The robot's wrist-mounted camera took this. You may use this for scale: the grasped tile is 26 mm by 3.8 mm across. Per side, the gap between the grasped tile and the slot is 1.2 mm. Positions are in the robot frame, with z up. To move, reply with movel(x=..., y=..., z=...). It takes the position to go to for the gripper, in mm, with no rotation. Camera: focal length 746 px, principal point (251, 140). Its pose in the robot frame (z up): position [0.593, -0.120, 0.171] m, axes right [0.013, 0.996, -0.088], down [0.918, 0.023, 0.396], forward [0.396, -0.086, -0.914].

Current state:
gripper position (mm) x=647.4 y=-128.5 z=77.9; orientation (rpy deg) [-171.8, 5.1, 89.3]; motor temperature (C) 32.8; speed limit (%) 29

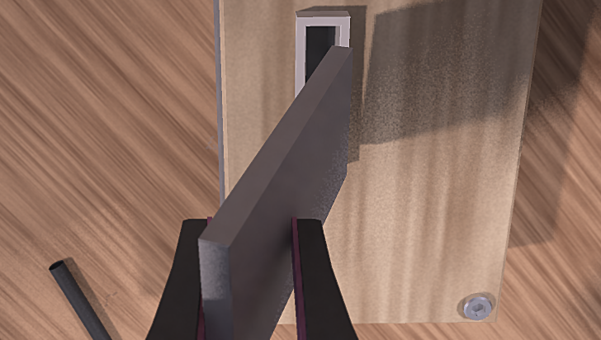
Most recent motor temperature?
32.8 C
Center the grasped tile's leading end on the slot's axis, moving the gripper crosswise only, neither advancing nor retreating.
movel(x=647.0, y=-131.4, z=78.1)
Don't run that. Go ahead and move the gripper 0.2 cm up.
movel(x=647.4, y=-128.5, z=79.9)
